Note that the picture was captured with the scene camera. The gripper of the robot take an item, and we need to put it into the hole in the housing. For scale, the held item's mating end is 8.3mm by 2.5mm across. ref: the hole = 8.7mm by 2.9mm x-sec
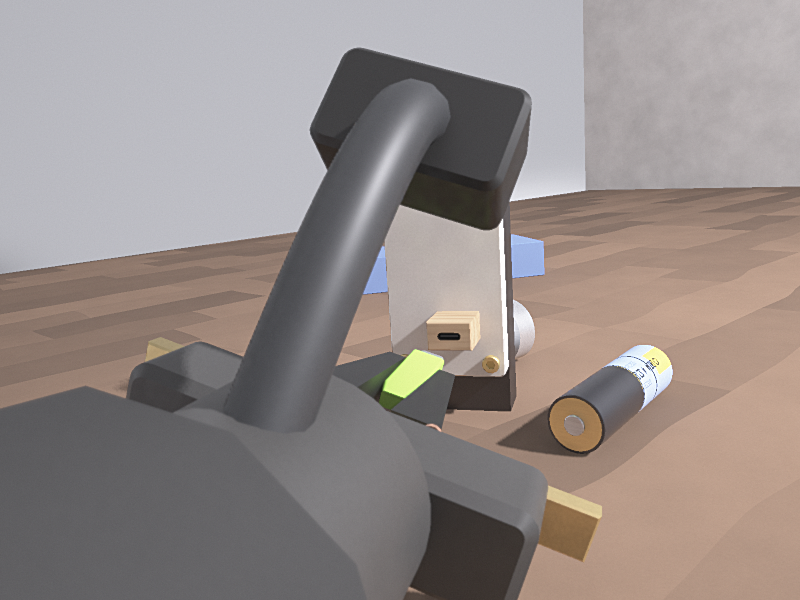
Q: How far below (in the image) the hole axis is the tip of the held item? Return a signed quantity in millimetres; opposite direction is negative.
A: 1
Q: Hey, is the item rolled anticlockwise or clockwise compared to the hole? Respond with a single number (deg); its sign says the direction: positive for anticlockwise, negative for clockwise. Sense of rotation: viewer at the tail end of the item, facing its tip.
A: -19.0
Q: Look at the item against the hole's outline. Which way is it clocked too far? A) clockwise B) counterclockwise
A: A
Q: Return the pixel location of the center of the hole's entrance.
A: x=448, y=336
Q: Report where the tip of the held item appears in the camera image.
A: x=431, y=356
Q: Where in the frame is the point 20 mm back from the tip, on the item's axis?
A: x=416, y=374
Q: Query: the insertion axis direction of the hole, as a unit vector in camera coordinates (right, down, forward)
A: [0.28, -0.21, 0.94]
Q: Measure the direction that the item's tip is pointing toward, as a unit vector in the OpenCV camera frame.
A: [0.28, -0.21, 0.94]
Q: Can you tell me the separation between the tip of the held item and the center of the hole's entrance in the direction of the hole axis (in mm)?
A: 22
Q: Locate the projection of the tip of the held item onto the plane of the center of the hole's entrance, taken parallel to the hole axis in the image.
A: x=446, y=339
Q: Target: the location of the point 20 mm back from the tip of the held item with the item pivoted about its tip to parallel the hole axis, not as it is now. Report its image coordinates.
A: x=416, y=374
